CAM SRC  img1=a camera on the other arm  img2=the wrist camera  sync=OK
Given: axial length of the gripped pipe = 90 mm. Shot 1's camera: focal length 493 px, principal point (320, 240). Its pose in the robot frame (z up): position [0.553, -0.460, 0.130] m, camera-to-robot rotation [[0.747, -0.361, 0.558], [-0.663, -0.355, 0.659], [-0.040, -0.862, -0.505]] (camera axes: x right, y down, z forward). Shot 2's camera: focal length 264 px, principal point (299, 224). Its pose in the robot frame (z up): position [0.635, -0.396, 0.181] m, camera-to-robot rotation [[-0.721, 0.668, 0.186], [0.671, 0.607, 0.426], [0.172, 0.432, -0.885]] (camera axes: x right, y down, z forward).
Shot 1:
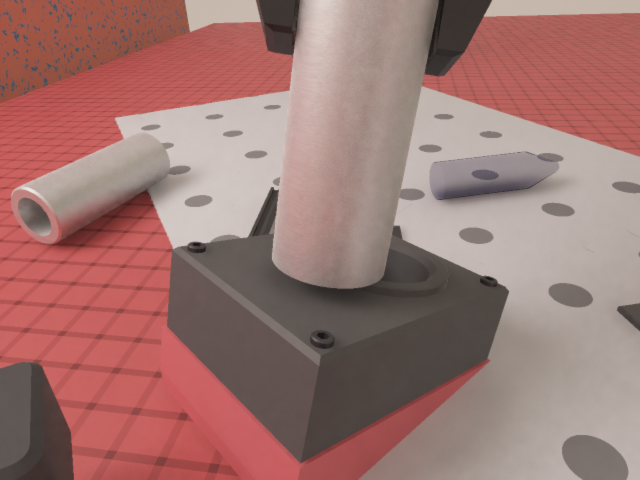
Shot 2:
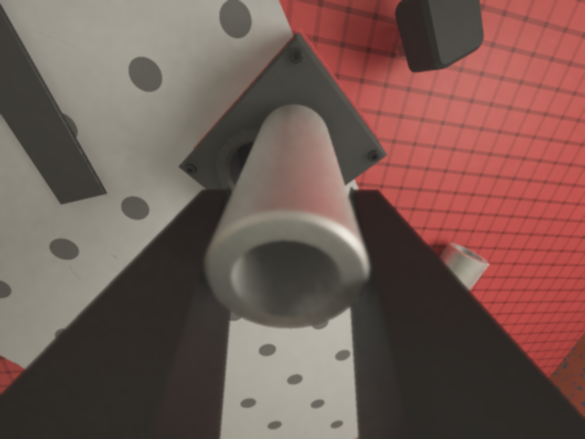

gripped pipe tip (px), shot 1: (328, 261)
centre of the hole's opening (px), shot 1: (380, 257)
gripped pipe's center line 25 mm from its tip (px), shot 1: (340, 180)
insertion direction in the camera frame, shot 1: [-0.16, 0.93, 0.34]
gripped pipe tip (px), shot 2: (294, 141)
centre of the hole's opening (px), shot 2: (260, 174)
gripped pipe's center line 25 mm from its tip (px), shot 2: (293, 161)
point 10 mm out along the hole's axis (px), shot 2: (257, 183)
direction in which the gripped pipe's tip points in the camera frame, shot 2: [0.00, -0.57, 0.82]
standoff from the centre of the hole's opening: 3 mm
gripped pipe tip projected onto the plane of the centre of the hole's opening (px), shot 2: (294, 139)
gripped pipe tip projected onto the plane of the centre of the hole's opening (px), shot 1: (326, 272)
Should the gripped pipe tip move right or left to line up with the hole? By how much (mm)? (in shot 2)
13 mm left
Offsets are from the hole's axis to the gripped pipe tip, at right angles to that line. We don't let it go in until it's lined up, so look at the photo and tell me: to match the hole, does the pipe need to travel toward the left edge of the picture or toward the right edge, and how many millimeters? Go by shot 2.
Toward the left edge, 13 mm
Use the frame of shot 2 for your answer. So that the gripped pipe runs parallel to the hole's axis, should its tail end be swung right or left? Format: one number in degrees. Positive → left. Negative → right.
1
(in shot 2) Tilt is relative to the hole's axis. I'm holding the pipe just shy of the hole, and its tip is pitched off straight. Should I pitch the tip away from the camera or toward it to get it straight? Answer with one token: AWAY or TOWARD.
TOWARD
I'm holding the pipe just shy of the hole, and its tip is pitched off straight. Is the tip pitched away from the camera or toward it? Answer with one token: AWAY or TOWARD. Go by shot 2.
AWAY
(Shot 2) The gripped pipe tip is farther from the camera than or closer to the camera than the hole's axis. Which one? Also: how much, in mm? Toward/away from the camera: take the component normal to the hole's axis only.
23 mm closer
